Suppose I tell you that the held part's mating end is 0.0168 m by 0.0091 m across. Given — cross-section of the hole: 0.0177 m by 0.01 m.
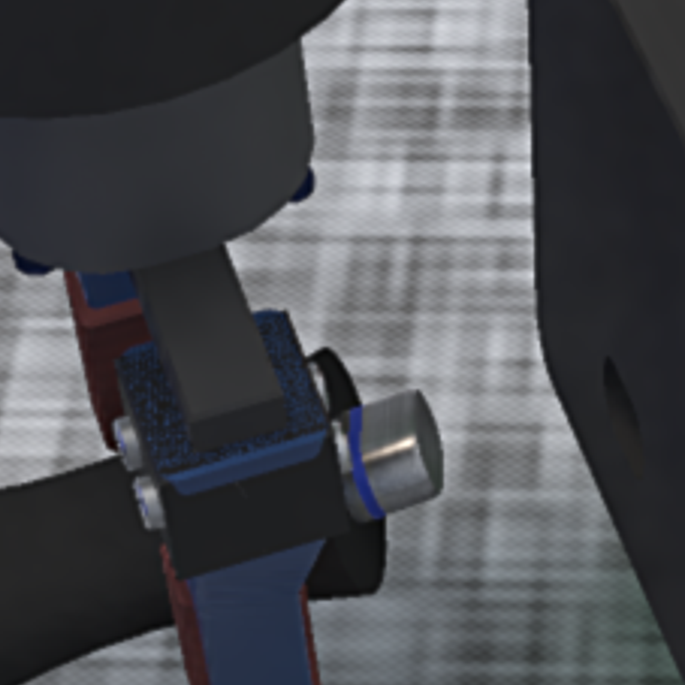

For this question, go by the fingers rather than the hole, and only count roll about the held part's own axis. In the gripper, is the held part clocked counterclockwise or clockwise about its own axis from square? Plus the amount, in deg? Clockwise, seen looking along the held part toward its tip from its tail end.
counterclockwise, 25.1°
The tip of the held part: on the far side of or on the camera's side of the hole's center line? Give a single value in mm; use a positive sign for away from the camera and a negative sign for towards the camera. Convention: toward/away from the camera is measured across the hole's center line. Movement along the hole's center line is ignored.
-0.1
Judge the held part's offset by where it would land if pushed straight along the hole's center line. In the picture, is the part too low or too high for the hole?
It's too high in the picture.
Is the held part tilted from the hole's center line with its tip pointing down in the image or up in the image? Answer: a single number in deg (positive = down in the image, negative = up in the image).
-9.0
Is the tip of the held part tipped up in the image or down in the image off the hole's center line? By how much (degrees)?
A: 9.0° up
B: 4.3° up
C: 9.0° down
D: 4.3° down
A
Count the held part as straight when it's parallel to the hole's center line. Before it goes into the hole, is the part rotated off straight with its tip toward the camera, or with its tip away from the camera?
It's rotated with its tip toward the camera.
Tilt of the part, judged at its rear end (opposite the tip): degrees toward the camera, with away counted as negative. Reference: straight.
-20.9°
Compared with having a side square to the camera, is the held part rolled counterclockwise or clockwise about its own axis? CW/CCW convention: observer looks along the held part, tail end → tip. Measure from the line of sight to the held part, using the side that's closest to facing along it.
clockwise
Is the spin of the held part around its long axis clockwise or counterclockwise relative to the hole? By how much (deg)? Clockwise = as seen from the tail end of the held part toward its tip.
counterclockwise, 8.5°
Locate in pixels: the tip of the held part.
(429, 441)
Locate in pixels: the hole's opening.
(623, 417)
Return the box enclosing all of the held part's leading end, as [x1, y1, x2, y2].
[414, 389, 443, 493]
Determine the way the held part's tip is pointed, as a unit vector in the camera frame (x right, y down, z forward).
[0.93, -0.31, -0.20]
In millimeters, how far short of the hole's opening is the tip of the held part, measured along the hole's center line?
22.9 mm
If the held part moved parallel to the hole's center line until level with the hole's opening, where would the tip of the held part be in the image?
(621, 408)
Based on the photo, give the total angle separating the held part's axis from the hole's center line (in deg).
22.6°
